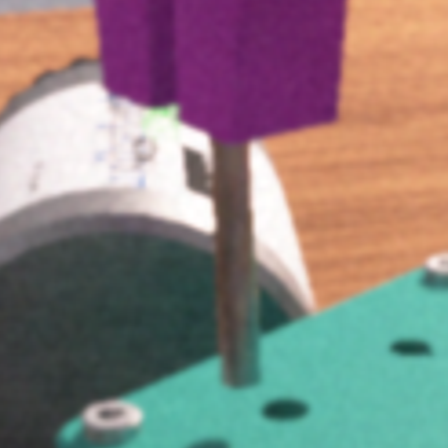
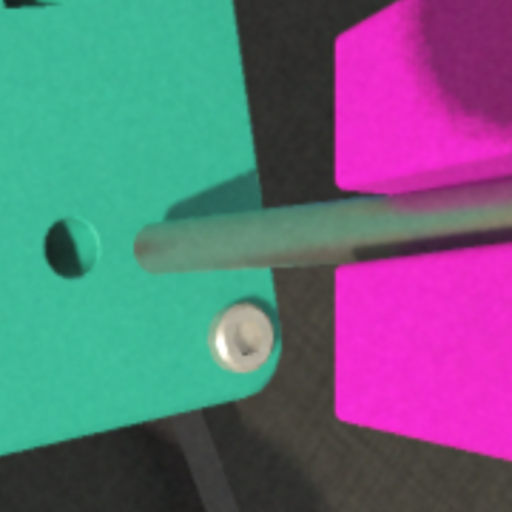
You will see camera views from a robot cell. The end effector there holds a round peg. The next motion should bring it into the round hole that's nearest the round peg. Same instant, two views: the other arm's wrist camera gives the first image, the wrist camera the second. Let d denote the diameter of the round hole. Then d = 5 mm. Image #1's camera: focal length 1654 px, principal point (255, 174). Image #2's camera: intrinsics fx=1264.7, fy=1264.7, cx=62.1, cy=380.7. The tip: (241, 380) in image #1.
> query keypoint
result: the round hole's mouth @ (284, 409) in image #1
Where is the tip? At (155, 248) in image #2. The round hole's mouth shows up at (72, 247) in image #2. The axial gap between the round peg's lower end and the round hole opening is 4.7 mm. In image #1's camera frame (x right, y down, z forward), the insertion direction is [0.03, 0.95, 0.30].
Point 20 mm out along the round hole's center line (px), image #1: (280, 227)
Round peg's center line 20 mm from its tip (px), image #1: (232, 191)
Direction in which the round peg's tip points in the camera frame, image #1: [0.04, 0.96, 0.28]
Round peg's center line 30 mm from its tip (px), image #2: (416, 225)
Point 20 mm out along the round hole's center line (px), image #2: (208, 224)
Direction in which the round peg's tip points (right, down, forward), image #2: [-0.46, -0.05, 0.89]
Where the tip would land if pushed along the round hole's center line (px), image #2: (126, 252)
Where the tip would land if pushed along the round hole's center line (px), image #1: (242, 423)
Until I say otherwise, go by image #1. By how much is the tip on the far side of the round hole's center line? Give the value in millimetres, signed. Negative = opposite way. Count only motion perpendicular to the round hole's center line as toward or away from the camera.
-2.8
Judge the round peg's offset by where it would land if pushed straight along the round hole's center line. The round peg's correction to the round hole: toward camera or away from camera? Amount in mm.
Away from camera, 2.8 mm.
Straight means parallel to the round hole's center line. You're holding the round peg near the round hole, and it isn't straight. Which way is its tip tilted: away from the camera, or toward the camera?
toward
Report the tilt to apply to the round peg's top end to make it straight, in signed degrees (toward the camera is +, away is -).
+2°
